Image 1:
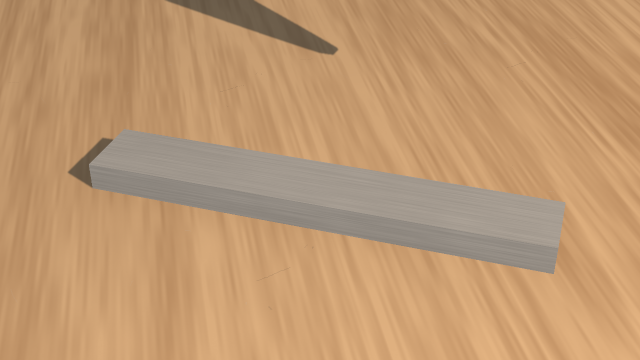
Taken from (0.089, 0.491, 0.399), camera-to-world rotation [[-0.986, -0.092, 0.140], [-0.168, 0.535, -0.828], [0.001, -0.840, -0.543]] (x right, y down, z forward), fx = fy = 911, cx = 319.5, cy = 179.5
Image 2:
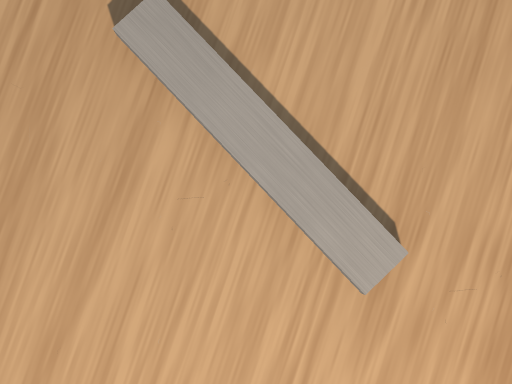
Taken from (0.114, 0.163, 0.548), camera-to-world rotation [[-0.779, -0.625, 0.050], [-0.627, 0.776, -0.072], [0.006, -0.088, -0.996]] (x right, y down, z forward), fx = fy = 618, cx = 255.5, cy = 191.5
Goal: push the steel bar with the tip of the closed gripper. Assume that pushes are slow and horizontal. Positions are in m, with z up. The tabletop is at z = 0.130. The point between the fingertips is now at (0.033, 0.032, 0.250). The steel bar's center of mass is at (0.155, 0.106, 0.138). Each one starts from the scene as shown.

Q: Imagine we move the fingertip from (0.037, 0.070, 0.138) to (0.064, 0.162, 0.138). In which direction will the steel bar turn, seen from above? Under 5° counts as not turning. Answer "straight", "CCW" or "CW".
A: CW

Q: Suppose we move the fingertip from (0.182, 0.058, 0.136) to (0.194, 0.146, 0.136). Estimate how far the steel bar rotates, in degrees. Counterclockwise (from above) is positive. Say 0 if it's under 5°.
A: 33

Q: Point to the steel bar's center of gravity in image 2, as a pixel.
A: (258, 140)

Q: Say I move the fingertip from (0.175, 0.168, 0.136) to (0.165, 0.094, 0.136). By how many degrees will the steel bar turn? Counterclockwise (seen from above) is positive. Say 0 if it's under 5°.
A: -18

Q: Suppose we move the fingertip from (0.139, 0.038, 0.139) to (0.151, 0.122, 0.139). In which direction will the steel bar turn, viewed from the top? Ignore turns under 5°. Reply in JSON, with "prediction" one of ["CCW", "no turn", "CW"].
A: {"prediction": "CW"}

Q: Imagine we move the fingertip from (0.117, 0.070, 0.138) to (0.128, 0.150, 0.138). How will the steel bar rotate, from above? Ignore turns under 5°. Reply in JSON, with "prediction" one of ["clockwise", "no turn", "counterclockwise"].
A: {"prediction": "clockwise"}

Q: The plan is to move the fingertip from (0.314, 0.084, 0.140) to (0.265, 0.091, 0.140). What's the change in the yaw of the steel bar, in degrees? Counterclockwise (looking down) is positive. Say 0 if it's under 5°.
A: 0

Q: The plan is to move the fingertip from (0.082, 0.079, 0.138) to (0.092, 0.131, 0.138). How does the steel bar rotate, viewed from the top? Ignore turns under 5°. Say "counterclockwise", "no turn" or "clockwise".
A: clockwise

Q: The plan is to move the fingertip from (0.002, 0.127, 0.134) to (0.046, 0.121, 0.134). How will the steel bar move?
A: It slides along with almost no turn.
